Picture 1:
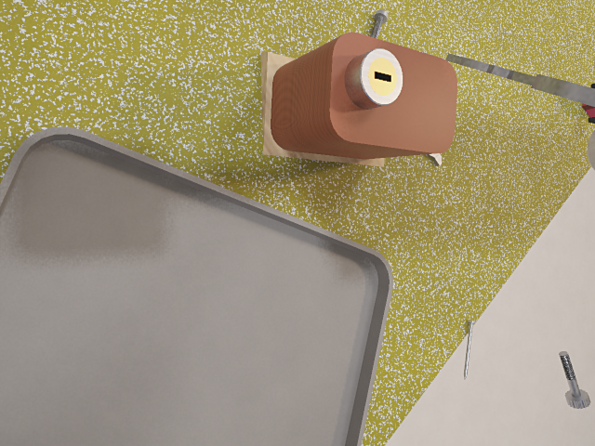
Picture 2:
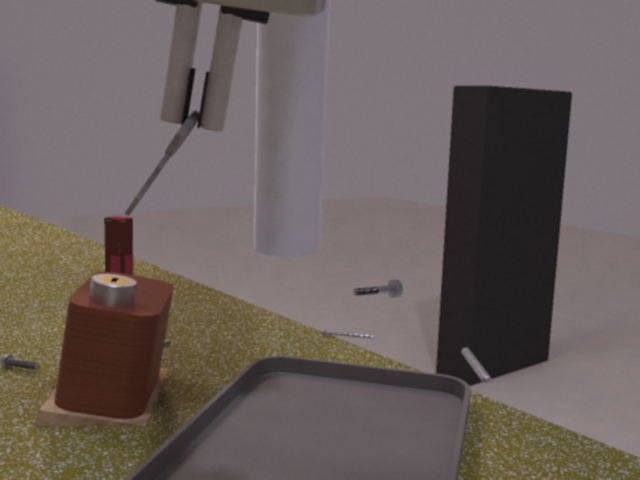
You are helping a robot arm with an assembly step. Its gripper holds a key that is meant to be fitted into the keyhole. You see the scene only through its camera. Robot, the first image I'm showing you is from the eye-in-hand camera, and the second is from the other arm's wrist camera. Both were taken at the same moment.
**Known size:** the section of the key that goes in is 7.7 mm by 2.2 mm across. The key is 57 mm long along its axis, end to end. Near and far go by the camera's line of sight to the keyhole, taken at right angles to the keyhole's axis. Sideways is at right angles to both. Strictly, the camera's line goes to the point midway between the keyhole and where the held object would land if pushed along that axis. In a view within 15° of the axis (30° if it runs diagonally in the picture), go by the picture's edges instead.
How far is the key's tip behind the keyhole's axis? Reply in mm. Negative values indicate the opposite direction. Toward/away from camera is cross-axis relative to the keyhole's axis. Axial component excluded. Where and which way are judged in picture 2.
-0.9

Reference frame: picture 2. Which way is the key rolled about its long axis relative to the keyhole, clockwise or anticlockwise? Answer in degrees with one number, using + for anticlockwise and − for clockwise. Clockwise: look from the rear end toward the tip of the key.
0

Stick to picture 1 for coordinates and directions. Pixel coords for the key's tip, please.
(449,57)

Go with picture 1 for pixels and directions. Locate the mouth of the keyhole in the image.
(382,76)

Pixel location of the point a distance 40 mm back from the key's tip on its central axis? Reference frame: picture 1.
(568,91)

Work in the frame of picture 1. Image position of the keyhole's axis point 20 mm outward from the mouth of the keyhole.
(423,63)

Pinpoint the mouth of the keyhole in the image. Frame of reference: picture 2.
(114,279)

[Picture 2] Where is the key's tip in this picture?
(126,214)

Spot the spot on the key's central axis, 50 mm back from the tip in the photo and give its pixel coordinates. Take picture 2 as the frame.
(189,124)

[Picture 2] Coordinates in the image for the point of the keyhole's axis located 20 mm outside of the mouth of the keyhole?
(121,237)

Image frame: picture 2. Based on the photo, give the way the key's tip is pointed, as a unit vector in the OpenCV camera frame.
[-0.59, 0.80, 0.11]

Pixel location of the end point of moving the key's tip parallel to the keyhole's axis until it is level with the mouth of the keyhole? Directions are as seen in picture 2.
(116,280)

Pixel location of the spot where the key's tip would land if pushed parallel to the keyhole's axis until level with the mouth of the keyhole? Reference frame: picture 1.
(381,79)

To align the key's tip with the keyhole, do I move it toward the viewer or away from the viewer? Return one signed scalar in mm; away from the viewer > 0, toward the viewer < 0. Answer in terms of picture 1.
1.1

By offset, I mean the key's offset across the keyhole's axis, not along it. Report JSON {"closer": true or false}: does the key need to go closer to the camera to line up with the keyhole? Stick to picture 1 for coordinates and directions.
{"closer": false}

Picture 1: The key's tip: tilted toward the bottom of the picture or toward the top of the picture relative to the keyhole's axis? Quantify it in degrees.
up, 23°

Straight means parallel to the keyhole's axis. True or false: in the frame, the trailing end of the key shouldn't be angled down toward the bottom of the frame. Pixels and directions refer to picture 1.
True
